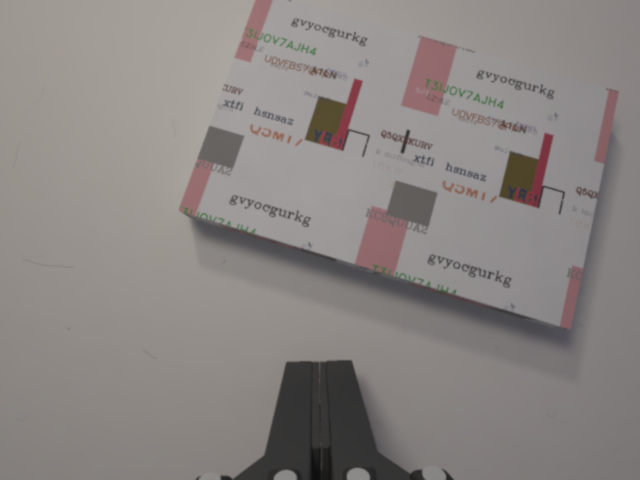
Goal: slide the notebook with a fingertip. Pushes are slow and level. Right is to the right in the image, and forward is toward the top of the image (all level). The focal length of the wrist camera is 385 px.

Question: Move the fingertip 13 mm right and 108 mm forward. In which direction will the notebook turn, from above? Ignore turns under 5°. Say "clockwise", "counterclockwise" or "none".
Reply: clockwise

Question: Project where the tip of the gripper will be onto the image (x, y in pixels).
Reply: [353, 94]

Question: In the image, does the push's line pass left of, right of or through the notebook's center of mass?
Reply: Left of it
